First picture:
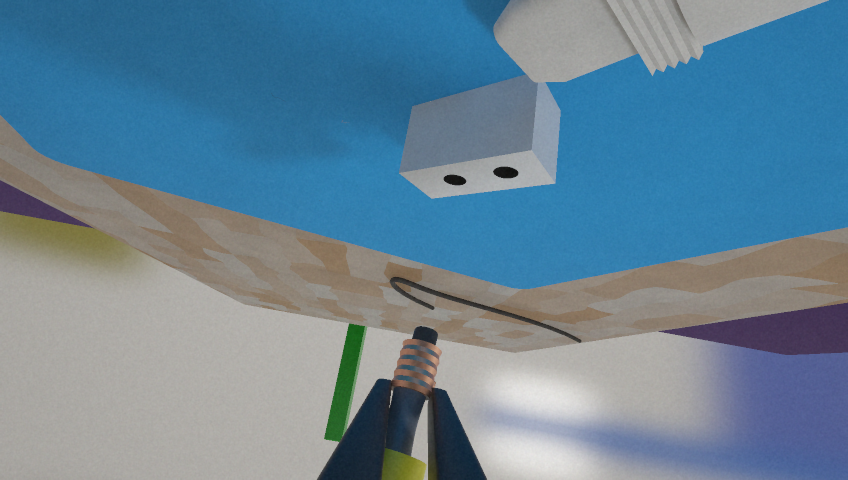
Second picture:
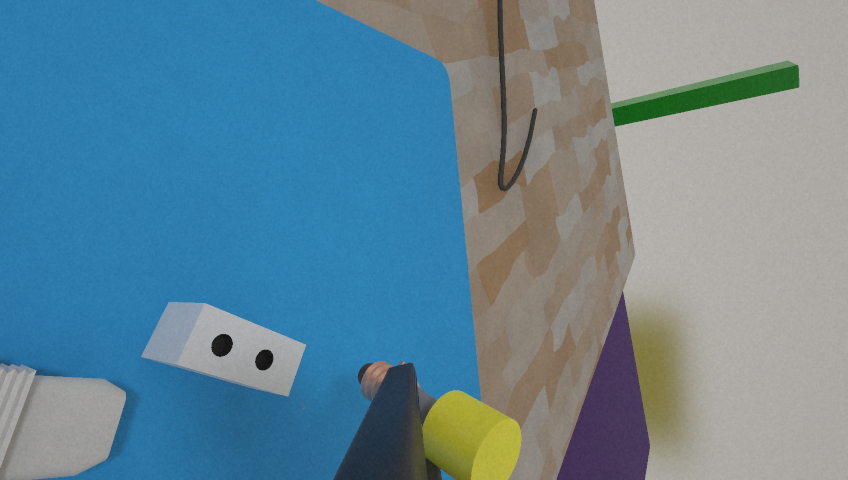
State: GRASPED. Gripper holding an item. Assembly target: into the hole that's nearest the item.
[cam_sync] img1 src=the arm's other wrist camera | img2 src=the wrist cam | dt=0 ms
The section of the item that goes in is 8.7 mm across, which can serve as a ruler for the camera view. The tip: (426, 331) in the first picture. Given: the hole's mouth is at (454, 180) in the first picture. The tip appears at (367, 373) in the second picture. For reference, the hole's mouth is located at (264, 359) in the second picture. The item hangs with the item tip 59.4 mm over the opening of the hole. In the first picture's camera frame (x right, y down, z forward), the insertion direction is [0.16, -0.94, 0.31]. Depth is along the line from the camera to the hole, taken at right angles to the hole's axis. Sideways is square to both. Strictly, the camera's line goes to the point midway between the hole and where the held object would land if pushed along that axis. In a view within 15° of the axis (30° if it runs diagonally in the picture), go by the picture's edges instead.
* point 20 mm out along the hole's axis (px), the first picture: (447, 227)
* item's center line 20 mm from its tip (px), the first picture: (411, 386)
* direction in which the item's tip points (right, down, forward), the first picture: [0.26, -0.80, 0.55]
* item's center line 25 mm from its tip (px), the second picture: (411, 402)
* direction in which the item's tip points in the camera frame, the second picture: [-0.67, -0.14, 0.73]
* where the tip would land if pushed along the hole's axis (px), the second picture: (270, 358)
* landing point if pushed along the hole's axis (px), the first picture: (450, 182)
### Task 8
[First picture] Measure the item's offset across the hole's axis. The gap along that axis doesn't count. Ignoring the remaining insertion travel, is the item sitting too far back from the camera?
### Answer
Yes.
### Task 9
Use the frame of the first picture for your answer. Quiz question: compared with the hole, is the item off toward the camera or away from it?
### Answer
Away from it
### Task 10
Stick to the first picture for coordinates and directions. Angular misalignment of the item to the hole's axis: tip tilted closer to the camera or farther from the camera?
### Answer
farther
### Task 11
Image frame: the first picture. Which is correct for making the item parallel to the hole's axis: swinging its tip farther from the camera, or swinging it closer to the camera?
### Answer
closer
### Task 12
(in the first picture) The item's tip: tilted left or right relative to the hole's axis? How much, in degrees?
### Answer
6° right
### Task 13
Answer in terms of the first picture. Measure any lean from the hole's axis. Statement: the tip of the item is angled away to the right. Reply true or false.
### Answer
true
